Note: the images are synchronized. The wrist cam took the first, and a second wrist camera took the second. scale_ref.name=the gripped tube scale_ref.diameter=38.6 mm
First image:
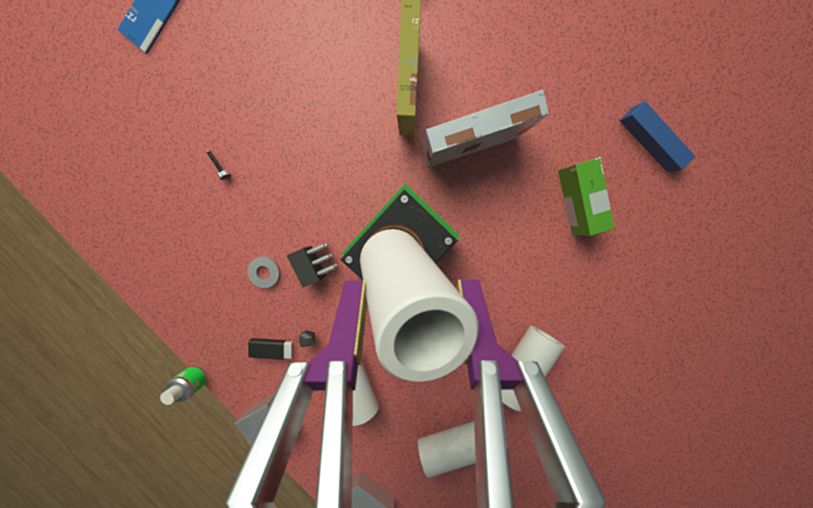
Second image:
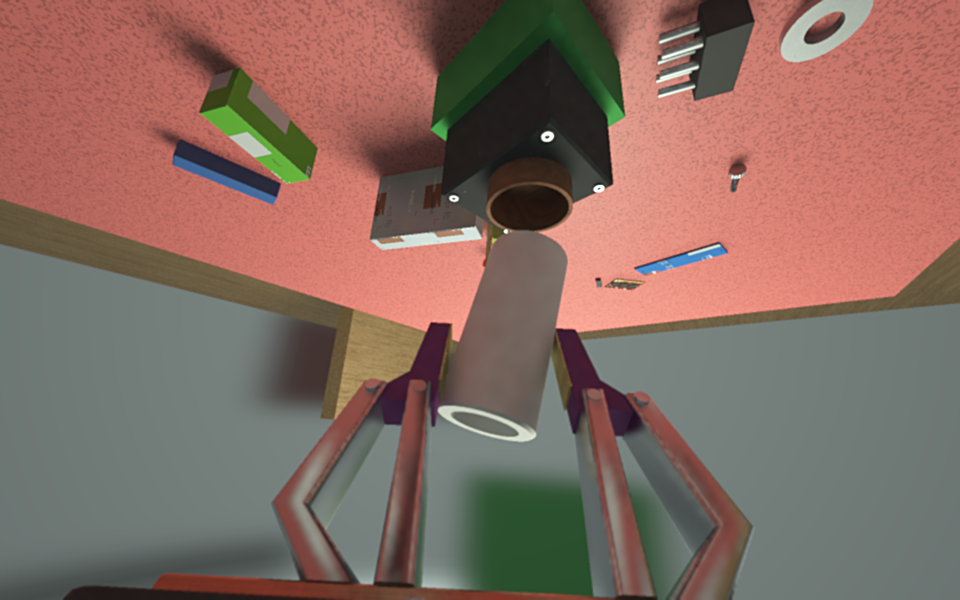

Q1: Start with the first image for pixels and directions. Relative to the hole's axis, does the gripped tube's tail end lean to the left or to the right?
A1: Right

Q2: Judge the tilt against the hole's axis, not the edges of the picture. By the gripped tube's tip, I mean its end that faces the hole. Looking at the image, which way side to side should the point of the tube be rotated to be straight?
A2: Right
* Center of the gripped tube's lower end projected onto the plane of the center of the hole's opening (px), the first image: (394, 254)
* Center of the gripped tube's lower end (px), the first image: (391, 259)
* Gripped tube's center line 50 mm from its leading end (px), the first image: (409, 297)

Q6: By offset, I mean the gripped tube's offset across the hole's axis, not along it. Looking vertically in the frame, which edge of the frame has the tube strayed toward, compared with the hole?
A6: The top edge

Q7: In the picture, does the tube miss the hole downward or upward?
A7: It misses upward in the picture.
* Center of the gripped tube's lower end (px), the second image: (528, 259)
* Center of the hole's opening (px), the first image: (394, 256)
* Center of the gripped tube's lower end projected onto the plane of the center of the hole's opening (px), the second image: (528, 212)

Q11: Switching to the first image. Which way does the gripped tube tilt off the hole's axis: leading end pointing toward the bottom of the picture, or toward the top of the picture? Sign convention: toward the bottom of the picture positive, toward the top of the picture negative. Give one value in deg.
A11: -13

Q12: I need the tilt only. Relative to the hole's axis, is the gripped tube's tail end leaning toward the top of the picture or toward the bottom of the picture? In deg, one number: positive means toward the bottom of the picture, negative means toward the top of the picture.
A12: 13
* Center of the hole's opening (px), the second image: (528, 210)
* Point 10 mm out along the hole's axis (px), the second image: (528, 227)
